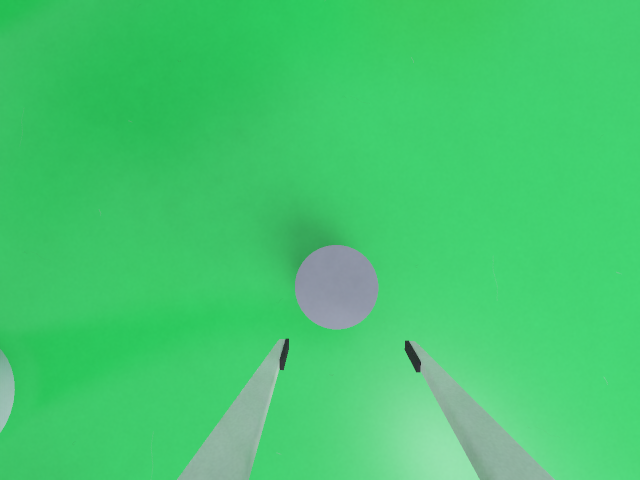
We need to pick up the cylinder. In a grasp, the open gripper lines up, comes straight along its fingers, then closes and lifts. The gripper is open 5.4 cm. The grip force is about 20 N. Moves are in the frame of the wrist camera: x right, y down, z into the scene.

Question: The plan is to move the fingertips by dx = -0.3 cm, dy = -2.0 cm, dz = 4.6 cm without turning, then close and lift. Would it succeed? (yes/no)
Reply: yes

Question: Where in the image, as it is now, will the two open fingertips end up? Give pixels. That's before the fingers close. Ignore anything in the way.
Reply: [292, 284] and [377, 285]

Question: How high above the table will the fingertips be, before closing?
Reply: 2.8 cm
